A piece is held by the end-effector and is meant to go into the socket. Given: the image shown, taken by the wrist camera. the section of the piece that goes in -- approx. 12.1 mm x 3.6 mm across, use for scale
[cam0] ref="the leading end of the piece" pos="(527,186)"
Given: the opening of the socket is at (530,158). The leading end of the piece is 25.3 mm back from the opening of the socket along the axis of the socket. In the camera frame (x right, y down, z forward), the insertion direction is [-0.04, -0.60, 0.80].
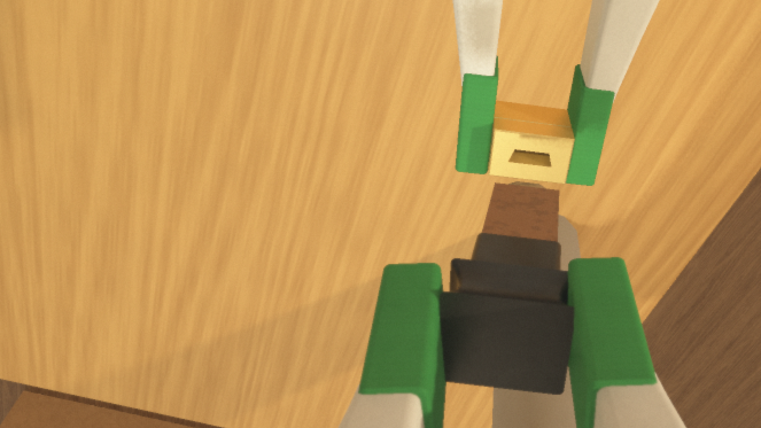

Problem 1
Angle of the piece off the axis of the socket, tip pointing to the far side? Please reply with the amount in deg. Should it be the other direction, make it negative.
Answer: 7
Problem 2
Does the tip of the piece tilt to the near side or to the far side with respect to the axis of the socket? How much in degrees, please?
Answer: far side, 7 deg
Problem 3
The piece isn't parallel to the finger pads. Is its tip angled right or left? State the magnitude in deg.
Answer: right, 6 deg
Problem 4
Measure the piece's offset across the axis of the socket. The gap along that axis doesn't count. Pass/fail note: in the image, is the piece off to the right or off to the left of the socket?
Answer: Off to the left
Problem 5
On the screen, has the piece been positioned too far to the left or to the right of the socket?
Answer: It has been positioned too far to the left.
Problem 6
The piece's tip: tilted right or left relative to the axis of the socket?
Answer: right
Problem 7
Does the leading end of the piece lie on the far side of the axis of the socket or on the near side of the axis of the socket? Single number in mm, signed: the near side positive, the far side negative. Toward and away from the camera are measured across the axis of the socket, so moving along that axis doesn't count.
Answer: 4.0
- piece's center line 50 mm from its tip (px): (513,279)
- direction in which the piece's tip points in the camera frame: [0.06, -0.51, 0.86]
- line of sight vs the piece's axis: 21 deg
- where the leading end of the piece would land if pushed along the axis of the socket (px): (523,145)
